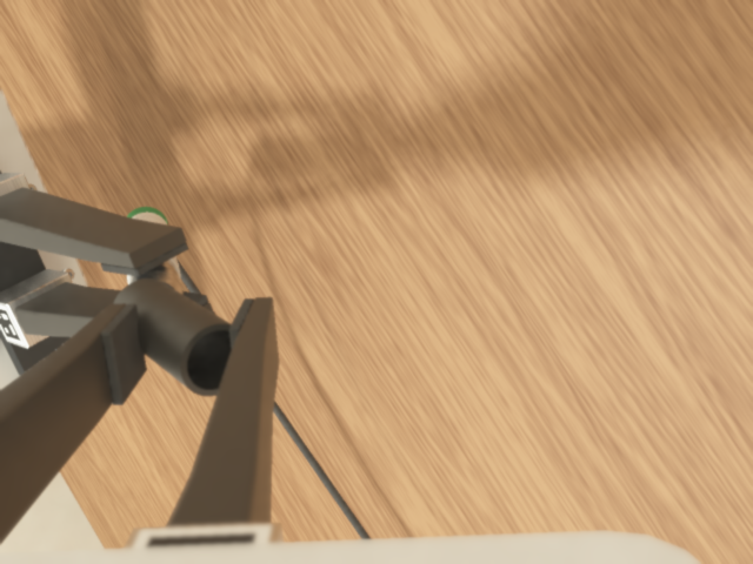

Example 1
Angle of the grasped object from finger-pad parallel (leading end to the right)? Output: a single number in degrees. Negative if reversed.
-39
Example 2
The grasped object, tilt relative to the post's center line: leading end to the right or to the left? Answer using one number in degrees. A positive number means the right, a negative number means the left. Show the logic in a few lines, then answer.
Leading end at (143, 310)
30 mm back along its center line: (200, 349)
If it were straight, that would be at (148, 358)
The difference has a component of 52.9 px to the right
At about 4.88 px/mm, that's 52.9 / 4.88 = 10.8 mm
Its tail end leans asin(10.8 / 30) = 21° that way, so its leading end points to the left
Final answer: -21
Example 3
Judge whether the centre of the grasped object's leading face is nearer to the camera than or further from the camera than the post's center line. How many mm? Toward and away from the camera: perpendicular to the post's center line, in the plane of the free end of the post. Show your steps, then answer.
Leading end at (143, 310), post at (157, 300)
Gap along the axis ≈ 5.3 mm
Pushed straight on, it lands at (142, 302)
Its miss has a component of 0.4 px further from the camera
Scale that way ≈ 3.78 px/mm
Offset = 0.4 / 3.78 = 0.1 mm
Final answer: further, 0.1 mm
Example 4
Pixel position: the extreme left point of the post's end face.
(137, 303)
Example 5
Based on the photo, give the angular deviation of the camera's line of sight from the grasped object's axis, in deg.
29 degrees
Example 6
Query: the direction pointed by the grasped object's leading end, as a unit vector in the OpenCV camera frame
[-0.63, -0.26, 0.73]
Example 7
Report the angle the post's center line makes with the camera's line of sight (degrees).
19 degrees
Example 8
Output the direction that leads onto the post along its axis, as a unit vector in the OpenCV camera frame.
[-0.31, -0.31, 0.90]
